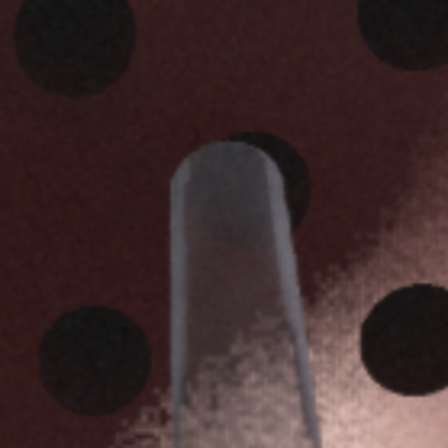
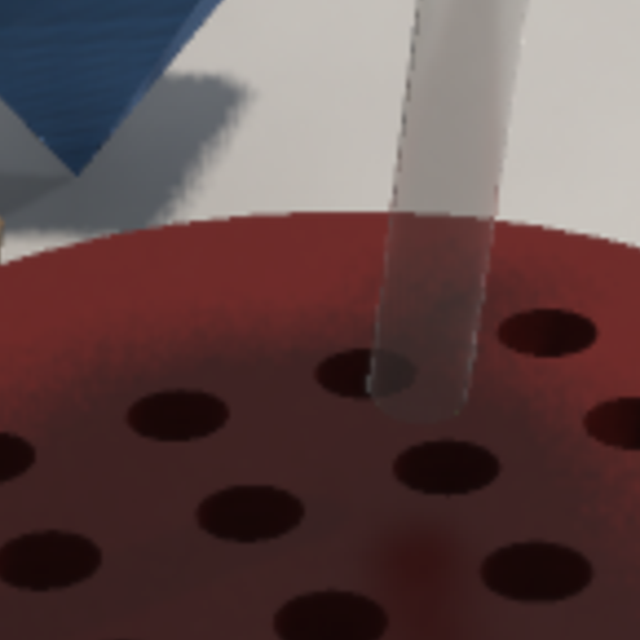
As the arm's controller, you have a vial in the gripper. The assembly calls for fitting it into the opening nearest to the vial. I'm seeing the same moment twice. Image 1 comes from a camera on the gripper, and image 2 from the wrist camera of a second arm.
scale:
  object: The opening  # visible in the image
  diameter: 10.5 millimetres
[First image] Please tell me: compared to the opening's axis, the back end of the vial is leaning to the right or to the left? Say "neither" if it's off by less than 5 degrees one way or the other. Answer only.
neither

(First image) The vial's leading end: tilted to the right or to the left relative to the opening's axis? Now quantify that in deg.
Right, 1 degree

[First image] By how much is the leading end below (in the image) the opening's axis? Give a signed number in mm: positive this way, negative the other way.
-1.8

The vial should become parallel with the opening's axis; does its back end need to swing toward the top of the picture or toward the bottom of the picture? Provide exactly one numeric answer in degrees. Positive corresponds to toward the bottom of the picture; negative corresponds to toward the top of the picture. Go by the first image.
-8

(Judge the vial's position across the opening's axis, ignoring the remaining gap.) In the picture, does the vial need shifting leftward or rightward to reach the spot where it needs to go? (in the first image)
It needs shifting rightward.

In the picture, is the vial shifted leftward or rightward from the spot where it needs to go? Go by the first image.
It's shifted leftward.

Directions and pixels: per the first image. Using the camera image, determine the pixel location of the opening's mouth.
(250, 191)

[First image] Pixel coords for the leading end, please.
(226, 191)

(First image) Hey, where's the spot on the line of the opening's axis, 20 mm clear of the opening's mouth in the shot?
(268, 248)

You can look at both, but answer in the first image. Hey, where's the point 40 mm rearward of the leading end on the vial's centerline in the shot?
(243, 405)

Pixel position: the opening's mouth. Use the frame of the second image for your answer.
(446, 467)

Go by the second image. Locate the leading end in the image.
(416, 398)

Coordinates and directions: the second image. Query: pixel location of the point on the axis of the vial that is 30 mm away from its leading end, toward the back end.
(456, 116)

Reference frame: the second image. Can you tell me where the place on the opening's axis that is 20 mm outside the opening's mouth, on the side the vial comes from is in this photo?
(448, 281)

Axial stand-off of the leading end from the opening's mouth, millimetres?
8.5 mm

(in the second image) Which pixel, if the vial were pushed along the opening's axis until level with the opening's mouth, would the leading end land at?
(416, 476)

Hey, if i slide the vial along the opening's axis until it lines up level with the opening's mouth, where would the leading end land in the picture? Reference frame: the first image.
(220, 170)

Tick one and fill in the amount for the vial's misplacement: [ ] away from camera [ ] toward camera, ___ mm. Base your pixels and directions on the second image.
Toward camera, 1.6 mm

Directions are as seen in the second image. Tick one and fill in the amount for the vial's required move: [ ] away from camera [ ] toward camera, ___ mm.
Away from camera, 1.6 mm
